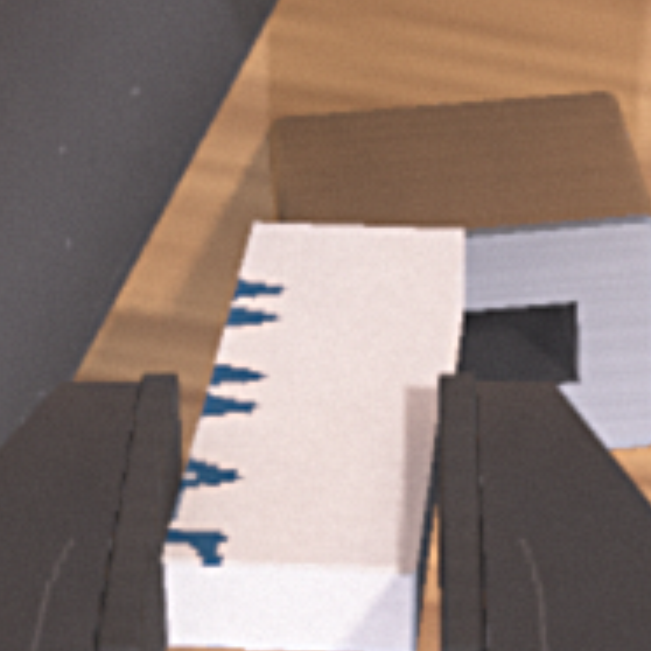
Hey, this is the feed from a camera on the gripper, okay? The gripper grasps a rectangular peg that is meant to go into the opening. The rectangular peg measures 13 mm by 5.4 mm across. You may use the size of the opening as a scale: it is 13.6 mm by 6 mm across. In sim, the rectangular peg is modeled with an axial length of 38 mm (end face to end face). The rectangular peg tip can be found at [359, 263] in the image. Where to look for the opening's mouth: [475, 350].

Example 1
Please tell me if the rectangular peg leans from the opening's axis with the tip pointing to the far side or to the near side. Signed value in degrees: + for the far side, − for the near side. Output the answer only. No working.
-0.5
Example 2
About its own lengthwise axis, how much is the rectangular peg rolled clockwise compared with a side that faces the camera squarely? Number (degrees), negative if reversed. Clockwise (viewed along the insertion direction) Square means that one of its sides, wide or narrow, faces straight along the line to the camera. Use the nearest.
-10.8
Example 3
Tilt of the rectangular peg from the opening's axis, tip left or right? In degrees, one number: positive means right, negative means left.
8.6
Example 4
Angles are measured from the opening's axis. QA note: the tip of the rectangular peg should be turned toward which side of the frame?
Left
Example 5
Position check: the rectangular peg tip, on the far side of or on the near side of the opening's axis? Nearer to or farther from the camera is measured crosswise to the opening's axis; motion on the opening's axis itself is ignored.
near side
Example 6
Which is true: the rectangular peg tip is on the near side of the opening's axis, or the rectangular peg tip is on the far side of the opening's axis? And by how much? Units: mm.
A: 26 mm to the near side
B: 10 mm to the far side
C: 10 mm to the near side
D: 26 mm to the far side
C
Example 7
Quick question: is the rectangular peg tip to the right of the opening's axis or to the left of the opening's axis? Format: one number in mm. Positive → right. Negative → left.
-6
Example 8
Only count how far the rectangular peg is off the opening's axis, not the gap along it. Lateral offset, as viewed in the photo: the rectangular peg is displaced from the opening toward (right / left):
Left
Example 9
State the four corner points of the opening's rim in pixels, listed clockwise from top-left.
[368, 318], [577, 301], [580, 382], [374, 400]
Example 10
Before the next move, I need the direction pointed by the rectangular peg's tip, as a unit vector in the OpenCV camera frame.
[0.08, -0.52, 0.85]
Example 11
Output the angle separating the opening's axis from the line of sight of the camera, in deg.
28.0
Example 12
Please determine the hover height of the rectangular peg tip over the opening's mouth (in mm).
4
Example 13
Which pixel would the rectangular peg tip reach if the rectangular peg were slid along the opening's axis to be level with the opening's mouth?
[355, 233]
